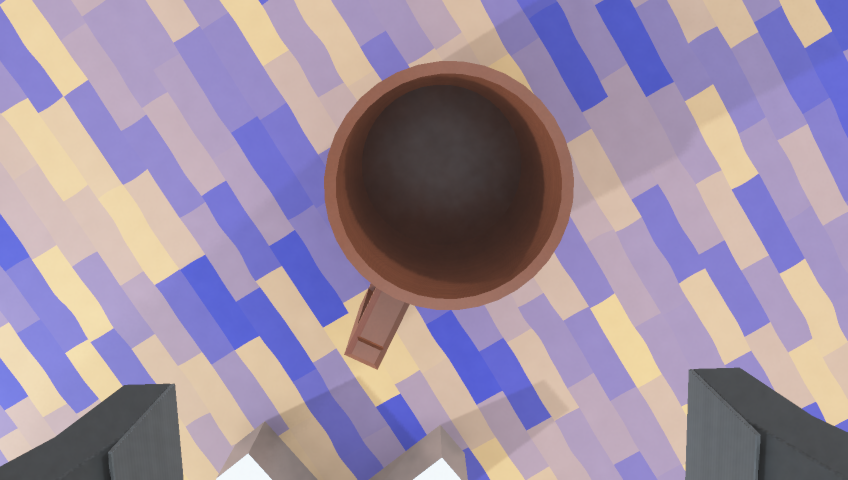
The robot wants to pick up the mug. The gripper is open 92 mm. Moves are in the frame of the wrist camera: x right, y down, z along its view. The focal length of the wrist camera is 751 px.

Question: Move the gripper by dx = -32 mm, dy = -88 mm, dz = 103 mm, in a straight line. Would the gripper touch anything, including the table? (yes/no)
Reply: yes

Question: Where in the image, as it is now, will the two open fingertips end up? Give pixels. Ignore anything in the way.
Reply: [184, 79] and [472, 70]

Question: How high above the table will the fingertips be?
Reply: 72 mm

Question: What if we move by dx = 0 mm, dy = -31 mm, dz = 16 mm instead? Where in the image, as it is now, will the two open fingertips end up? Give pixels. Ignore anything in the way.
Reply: [206, 271] and [658, 258]
